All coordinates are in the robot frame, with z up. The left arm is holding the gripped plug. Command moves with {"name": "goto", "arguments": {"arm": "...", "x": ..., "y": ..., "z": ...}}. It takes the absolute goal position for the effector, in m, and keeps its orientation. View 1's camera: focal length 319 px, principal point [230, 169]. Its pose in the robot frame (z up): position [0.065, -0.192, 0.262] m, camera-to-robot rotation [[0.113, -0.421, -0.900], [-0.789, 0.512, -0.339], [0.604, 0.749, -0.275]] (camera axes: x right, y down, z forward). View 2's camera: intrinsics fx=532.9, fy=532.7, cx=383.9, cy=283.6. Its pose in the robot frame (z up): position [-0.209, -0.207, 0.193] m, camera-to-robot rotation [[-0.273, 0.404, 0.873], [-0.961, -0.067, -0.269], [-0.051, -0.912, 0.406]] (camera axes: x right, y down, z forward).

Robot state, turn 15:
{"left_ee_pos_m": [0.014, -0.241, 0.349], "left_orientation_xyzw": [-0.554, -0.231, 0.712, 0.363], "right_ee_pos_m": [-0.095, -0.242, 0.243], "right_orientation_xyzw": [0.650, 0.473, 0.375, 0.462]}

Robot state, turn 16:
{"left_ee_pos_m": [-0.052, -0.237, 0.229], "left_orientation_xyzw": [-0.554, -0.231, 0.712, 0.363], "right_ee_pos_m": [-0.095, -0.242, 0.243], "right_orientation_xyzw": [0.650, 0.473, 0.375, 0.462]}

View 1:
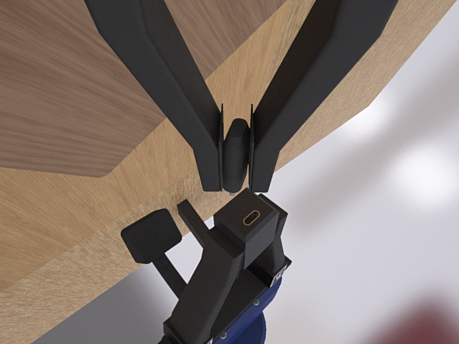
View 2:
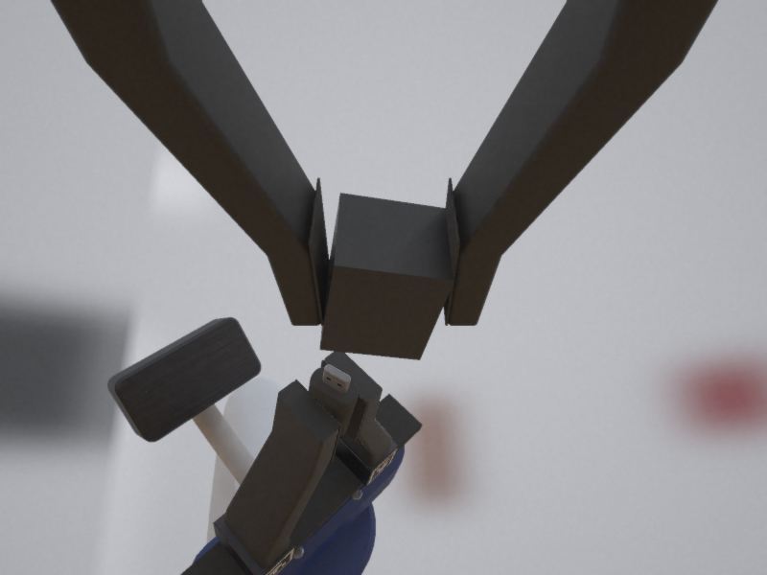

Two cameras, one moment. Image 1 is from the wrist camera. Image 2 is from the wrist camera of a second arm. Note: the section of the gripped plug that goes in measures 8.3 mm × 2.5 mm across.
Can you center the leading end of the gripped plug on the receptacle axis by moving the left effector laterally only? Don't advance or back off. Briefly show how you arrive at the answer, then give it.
Now at [-0.052, -0.237, 0.229]
Move by [0.001, -0.006, 0.006]
x: -0.052 + 0.001 = -0.051
y: -0.237 - 0.006 = -0.243
z: 0.229 + 0.006 = 0.235
=> {"name": "goto", "arguments": {"arm": "left", "x": -0.051, "y": -0.243, "z": 0.235}}

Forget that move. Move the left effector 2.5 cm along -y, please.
{"name": "goto", "arguments": {"arm": "left", "x": -0.052, "y": -0.262, "z": 0.229}}
